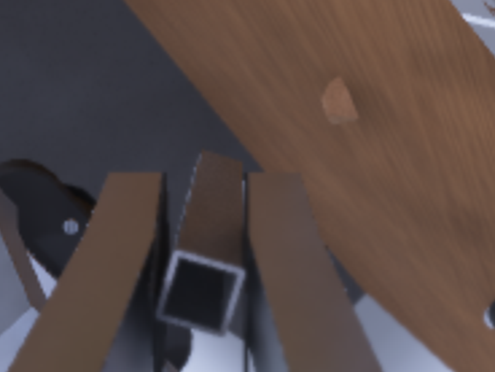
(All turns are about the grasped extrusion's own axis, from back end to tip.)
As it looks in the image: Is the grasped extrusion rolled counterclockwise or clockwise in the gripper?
clockwise
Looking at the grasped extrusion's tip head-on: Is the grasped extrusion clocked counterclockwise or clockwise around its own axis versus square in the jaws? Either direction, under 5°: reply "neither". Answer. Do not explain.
counterclockwise
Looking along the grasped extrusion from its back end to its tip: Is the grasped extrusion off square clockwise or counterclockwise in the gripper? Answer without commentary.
clockwise
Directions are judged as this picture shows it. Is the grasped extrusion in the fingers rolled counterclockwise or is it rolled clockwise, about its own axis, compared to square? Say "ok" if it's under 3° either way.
clockwise
